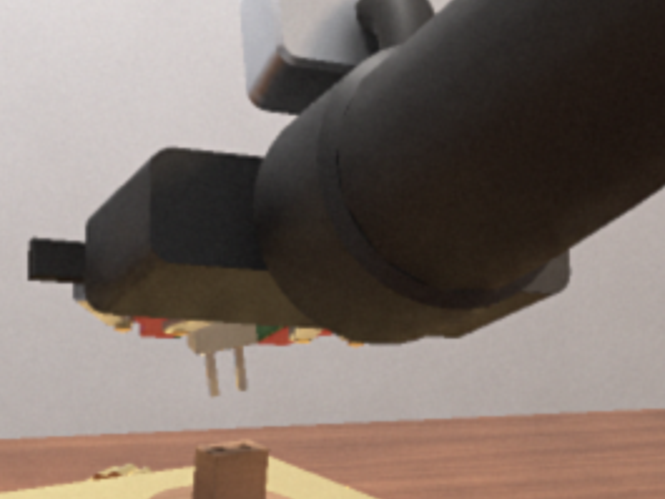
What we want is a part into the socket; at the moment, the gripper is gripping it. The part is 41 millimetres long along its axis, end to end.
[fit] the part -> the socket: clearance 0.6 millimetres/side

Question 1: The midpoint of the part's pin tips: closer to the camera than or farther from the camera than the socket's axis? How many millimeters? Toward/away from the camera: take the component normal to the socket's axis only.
Can't tell exactly from this view: probably between 1.0 mm farther and 12.0 mm farther. A closer look or another angle would help.
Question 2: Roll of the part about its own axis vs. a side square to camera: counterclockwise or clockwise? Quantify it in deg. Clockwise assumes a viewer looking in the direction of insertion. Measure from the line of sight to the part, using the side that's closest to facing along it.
Hard to tell from this view: probably between 5° clockwise and 26° counterclockwise. I'd look again from closer, or from another side.
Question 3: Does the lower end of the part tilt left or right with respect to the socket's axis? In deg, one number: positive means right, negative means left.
10
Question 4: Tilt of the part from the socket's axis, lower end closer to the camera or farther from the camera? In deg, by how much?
Farther, 7°
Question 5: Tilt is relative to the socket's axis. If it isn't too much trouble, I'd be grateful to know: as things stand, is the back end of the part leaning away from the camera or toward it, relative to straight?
Toward
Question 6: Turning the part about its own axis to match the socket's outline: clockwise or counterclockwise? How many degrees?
Hard to tell from this view: probably between 7° clockwise and 24° counterclockwise. A closer look or another angle would help.
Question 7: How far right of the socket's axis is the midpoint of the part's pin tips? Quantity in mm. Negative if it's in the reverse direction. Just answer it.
-2.2
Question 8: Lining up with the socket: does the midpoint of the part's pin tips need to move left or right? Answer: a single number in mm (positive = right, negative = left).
2.2
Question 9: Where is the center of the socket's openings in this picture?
(232, 446)
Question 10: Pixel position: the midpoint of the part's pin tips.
(228, 392)
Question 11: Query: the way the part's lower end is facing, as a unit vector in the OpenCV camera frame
[0.05, 0.94, 0.35]
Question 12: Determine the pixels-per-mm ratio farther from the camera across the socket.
0.9
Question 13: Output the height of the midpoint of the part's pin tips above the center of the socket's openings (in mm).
14.5 mm
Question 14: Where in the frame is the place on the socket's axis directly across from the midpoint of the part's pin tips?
(236, 395)
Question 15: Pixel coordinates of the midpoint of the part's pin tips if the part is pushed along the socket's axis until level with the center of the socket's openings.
(224, 443)
